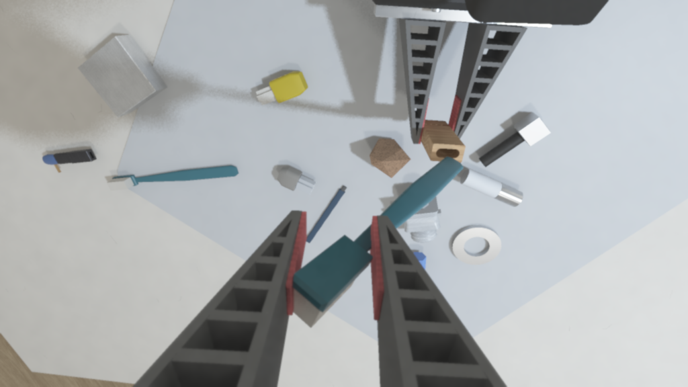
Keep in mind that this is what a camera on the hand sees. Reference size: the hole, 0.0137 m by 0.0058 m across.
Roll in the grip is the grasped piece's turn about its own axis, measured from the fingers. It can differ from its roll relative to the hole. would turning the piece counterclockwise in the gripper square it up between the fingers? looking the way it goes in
yes

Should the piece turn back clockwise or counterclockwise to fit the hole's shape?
counterclockwise

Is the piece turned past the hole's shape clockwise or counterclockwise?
clockwise

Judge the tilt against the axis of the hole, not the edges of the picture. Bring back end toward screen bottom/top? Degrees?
Toward screen bottom, 7.1°

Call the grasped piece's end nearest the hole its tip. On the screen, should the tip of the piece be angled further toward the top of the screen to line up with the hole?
Yes

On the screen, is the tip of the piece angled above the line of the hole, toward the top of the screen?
No

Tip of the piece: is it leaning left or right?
Right.

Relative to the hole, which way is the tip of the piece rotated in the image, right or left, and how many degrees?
Right, 30.2 degrees

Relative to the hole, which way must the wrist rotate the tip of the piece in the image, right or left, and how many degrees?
Left, 30.2 degrees

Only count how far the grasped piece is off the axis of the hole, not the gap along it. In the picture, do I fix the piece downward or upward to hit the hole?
Fix it upward in the picture.

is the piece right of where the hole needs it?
yes

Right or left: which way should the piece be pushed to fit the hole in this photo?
It should be pushed to the left.

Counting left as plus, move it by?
3.8 mm
